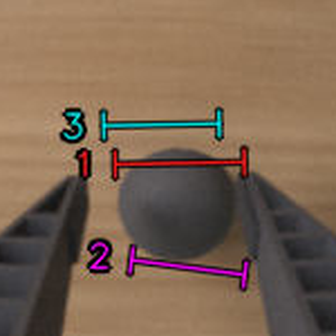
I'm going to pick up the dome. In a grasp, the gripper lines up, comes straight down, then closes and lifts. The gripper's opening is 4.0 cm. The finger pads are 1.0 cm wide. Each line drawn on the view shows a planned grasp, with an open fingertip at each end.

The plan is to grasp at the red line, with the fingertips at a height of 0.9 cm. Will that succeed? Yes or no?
No
